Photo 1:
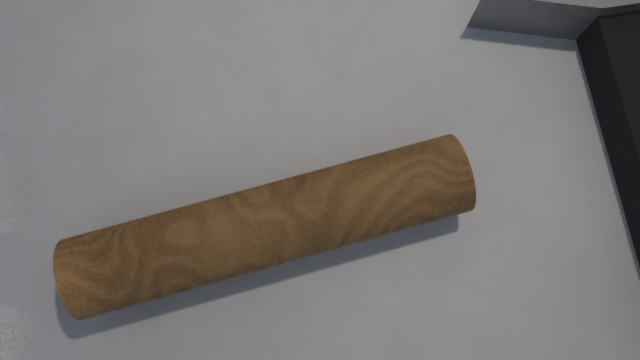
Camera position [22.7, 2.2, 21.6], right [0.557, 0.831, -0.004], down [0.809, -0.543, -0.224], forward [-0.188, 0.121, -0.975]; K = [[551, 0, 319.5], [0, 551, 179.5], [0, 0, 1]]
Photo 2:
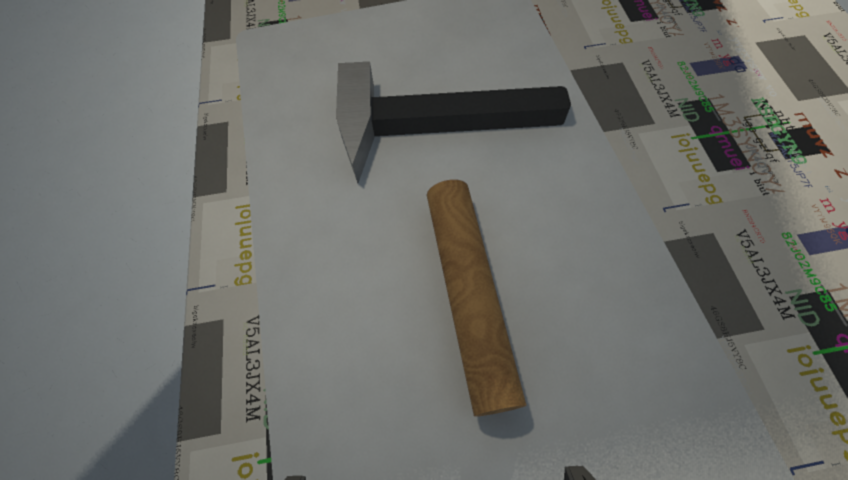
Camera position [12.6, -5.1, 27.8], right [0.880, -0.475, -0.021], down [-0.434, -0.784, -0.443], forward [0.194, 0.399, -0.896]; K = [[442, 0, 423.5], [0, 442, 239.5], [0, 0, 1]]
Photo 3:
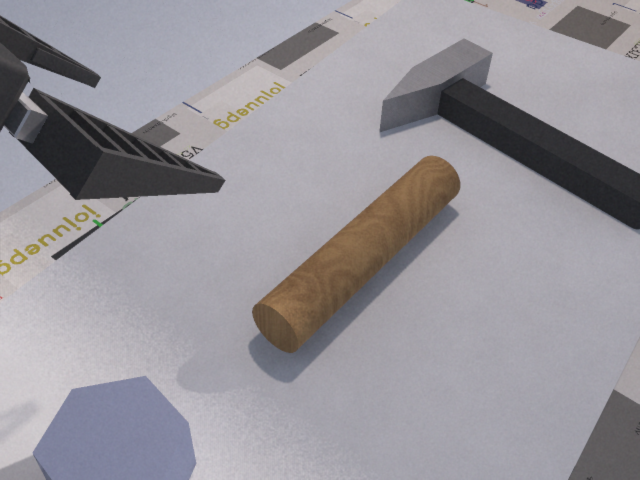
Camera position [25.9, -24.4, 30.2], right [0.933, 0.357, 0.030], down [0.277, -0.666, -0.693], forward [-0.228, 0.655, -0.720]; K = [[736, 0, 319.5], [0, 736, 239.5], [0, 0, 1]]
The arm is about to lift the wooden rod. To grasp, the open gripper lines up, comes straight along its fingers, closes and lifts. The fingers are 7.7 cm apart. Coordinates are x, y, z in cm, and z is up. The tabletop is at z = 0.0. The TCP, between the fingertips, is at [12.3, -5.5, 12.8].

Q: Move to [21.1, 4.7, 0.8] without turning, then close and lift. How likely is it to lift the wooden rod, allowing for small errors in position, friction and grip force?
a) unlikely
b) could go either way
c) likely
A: c

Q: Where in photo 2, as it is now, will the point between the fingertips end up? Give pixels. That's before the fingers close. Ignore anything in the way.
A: [474, 248]
